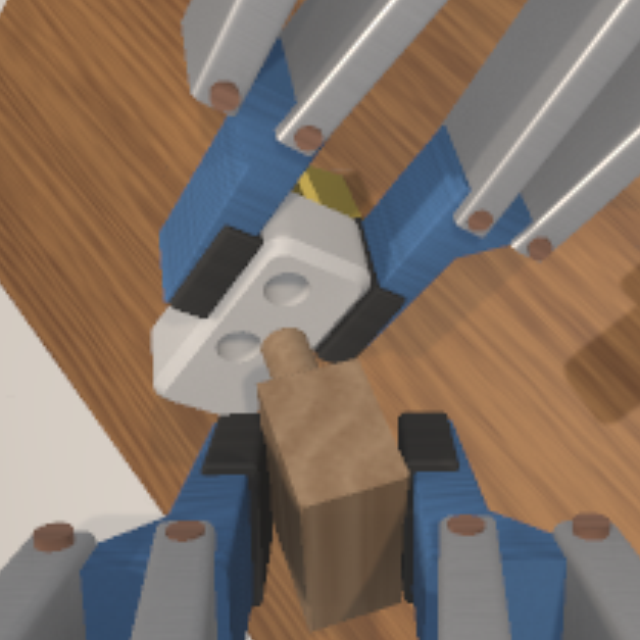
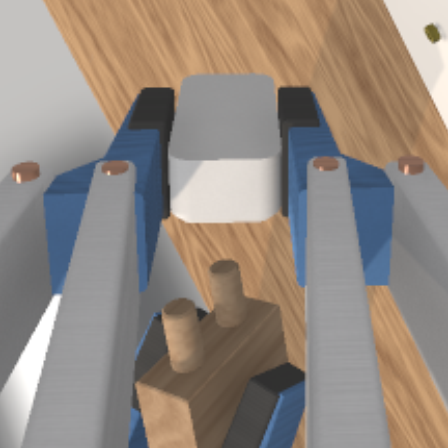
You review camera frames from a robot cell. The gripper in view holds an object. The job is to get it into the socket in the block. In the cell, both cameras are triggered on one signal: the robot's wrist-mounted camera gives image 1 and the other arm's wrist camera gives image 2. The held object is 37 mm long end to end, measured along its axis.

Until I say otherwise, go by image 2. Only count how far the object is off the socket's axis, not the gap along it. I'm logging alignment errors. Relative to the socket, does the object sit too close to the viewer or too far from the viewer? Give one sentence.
It sits too close to the viewer.

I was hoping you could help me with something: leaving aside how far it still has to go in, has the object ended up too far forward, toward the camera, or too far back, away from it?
forward

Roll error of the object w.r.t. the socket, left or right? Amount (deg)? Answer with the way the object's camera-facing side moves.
left, 35°

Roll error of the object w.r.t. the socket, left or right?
left

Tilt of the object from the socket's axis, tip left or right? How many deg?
left, 8°

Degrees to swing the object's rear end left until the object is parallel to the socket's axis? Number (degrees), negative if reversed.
8

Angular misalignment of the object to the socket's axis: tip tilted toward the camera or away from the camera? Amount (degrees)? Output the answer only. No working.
away, 6°

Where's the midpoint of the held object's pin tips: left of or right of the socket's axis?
left

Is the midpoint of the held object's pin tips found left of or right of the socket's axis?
left
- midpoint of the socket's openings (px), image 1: (262, 319)
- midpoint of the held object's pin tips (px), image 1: (285, 375)
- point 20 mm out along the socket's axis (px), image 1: (273, 401)
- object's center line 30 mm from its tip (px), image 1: (341, 521)
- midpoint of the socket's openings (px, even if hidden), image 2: (213, 185)
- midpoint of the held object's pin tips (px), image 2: (201, 285)
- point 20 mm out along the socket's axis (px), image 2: (214, 258)
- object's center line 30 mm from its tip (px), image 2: (221, 396)
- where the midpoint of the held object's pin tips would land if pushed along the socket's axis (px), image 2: (199, 204)
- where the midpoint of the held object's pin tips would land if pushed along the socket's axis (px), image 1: (272, 285)

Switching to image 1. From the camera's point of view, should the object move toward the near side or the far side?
Toward the far side.

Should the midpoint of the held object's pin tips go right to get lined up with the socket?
no

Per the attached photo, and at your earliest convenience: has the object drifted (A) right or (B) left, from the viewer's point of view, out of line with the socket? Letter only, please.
A
